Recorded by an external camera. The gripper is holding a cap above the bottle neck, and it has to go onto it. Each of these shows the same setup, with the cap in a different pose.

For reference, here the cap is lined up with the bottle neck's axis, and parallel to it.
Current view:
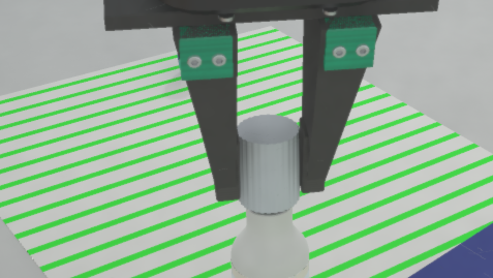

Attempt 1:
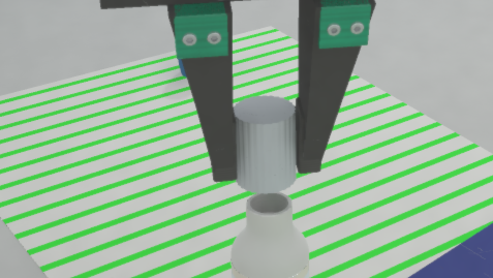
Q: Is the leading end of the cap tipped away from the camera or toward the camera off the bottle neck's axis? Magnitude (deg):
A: 0°
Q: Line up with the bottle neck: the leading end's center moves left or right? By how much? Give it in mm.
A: right, 1.1 mm
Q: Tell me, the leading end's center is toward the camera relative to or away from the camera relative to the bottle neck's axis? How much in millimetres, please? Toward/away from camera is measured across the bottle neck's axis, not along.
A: away, 5.0 mm
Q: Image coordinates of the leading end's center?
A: x=266, y=177
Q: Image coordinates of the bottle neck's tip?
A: x=269, y=203
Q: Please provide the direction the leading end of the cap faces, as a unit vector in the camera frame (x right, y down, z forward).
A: [-0.02, 0.89, 0.46]

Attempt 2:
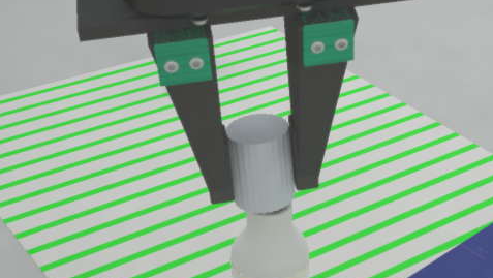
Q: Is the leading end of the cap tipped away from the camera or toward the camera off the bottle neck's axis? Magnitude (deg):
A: 0°
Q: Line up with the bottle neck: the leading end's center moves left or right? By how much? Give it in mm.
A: right, 1.8 mm
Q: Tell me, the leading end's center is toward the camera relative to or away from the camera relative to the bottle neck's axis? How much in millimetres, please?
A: toward, 1.6 mm
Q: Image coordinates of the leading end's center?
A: x=264, y=196
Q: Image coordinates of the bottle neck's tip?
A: x=269, y=203
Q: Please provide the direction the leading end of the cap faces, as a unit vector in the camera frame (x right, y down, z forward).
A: [0.05, 0.88, 0.46]

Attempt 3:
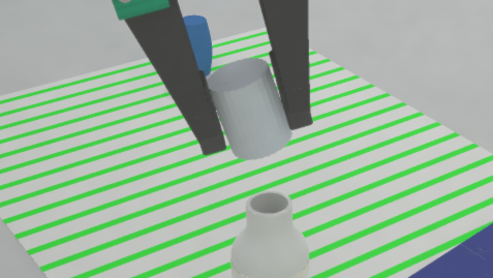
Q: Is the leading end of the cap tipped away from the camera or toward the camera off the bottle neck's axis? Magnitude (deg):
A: away, 2°
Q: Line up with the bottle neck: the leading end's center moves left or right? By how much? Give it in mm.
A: right, 2.2 mm
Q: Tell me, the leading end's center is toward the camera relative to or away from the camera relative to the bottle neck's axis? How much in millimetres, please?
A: away, 1.3 mm
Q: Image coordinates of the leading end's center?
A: x=262, y=141
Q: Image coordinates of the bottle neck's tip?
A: x=269, y=203
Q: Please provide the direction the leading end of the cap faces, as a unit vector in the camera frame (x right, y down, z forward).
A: [0.26, 0.83, 0.49]
